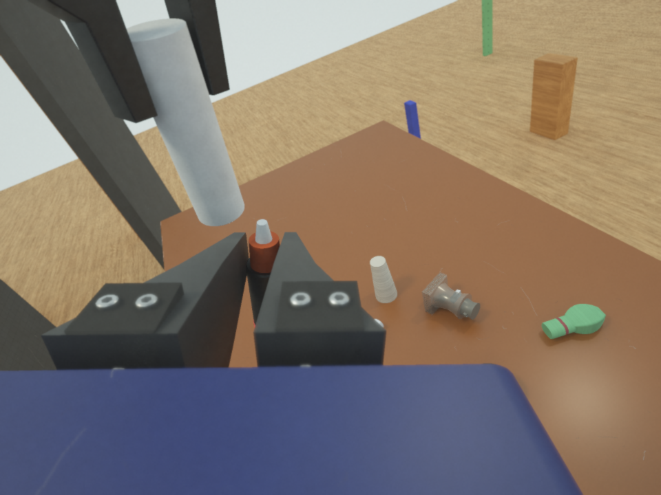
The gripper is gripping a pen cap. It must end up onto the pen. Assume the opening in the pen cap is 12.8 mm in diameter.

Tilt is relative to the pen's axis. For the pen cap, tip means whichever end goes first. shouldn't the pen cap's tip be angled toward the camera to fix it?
yes
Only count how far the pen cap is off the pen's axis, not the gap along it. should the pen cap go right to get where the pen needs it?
yes
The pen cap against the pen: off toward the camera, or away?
away
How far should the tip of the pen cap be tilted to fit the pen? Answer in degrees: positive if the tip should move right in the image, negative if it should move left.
-8°
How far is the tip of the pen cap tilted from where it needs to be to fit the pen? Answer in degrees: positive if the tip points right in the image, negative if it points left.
+8°
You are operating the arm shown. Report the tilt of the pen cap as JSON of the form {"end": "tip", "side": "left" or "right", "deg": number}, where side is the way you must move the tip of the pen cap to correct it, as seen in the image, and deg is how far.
{"end": "tip", "side": "left", "deg": 8}
